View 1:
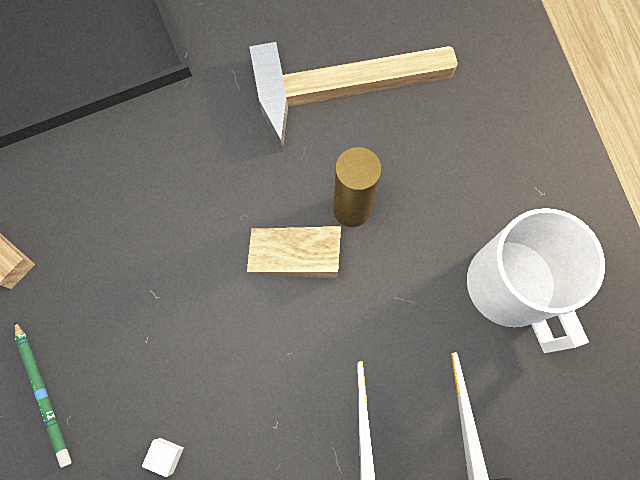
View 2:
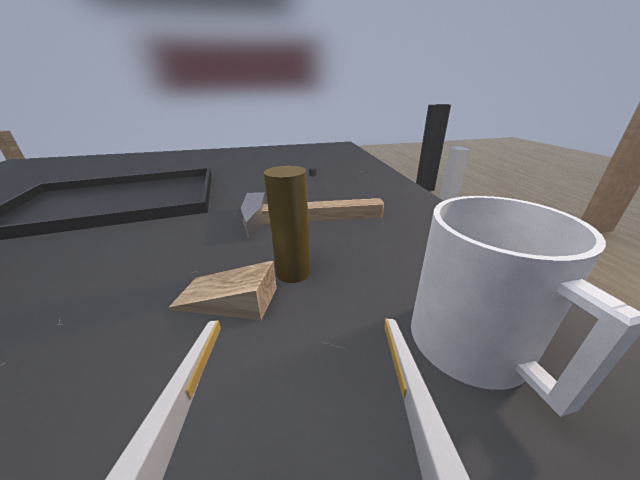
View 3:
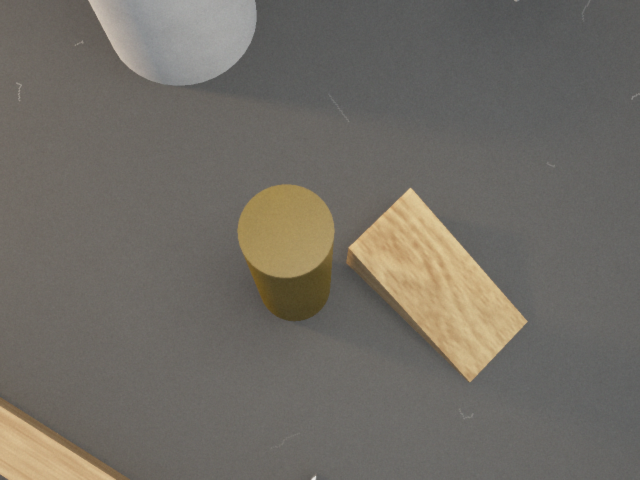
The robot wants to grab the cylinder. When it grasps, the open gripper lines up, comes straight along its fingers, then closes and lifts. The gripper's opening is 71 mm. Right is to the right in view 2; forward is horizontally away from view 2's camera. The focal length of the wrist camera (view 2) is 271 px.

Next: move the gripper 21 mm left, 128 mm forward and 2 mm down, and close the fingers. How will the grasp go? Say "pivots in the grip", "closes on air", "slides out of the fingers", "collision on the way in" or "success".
closes on air

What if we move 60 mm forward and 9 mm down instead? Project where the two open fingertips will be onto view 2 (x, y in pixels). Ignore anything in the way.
(252, 263) and (363, 261)
